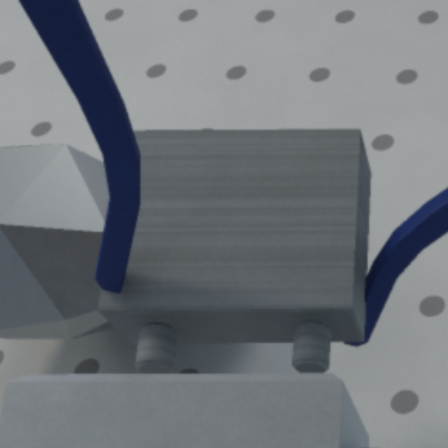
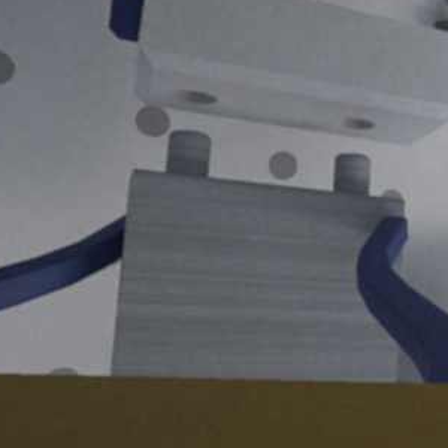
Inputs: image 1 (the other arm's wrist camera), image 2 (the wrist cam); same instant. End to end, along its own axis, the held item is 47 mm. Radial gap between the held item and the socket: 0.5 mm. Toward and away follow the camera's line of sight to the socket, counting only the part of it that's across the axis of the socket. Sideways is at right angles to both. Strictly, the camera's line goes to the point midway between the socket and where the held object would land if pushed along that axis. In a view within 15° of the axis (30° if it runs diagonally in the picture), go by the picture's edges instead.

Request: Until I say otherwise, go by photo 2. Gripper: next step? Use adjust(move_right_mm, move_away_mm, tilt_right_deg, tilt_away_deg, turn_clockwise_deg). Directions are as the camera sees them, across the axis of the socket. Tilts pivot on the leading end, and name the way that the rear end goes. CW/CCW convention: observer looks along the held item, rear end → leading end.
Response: adjust(-0.1, -0.2, 0, 0, 0)

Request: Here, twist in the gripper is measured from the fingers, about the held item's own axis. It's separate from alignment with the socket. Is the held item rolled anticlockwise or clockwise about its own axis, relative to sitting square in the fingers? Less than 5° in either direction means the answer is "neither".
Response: Clockwise
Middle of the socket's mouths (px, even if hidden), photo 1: [229, 402]
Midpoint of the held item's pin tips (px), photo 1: [232, 370]
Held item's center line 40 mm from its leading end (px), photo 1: [250, 181]
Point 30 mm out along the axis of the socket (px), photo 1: [244, 254]
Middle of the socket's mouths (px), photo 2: [278, 111]
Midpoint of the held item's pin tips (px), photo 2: [276, 145]
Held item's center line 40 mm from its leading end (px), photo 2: [259, 370]
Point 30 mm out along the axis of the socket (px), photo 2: [264, 276]
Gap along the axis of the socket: 6 mm
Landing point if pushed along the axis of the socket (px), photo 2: [278, 111]
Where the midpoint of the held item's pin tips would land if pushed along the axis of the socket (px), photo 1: [229, 402]

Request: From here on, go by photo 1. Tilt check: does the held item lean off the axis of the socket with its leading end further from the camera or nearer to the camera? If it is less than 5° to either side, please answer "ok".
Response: ok
